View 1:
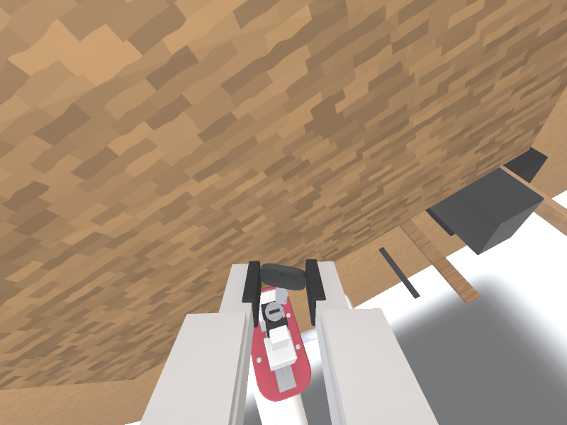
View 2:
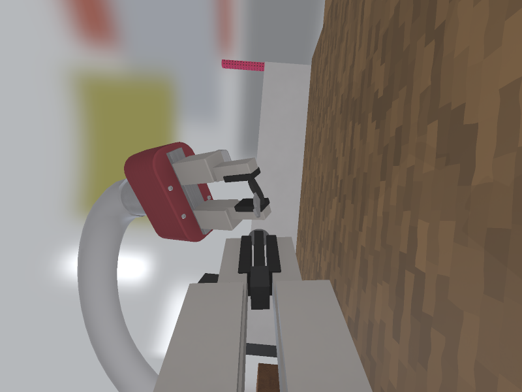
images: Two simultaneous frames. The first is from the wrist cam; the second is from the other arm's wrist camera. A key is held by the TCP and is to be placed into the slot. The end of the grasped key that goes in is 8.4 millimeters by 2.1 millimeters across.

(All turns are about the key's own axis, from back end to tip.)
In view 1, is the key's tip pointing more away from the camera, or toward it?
Away

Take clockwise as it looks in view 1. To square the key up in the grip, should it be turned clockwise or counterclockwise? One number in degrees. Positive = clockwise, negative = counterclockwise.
-12
